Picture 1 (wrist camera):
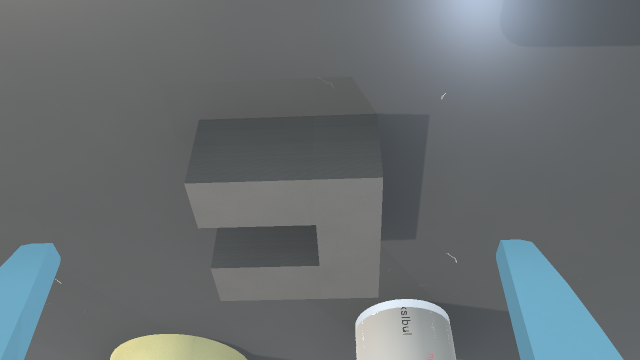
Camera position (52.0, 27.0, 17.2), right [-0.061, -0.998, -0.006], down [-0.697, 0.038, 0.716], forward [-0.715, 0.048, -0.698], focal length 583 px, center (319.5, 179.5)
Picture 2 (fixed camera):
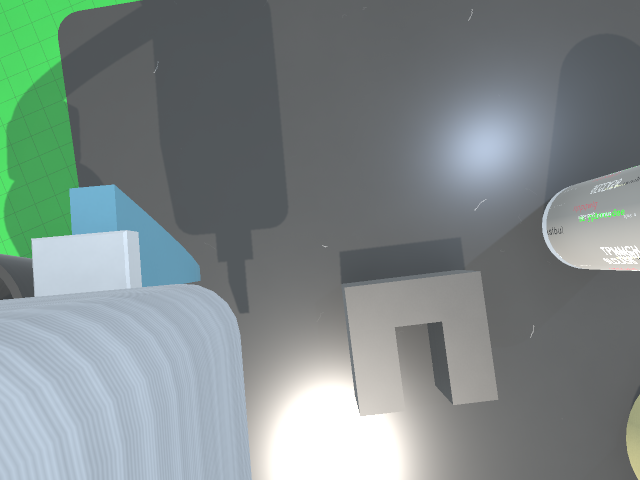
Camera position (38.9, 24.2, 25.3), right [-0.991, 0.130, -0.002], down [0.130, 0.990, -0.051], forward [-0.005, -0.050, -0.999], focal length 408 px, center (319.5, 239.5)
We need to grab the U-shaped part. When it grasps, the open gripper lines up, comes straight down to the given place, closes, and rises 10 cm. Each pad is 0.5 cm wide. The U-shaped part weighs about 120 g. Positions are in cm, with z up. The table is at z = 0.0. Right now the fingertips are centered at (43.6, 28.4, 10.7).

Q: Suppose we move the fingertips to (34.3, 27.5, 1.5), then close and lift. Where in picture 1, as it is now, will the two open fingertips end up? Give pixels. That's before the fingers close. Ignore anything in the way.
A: (238, 207) and (435, 205)

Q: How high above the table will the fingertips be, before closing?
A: 1.5 cm

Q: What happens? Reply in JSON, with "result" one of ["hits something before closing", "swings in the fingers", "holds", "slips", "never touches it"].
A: {"result": "holds"}

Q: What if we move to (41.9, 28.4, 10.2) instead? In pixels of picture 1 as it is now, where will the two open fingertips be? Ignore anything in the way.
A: (96, 281) and (479, 279)

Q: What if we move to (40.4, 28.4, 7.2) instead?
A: (145, 217) and (450, 215)

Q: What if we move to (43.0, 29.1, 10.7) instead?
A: (29, 271) and (451, 268)

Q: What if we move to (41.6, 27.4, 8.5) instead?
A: (161, 227) and (506, 224)

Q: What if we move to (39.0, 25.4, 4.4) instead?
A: (270, 177) and (528, 174)

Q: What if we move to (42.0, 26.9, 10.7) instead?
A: (158, 297) and (559, 295)

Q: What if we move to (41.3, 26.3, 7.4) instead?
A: (217, 197) and (539, 194)

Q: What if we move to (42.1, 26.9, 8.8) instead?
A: (176, 221) and (536, 218)
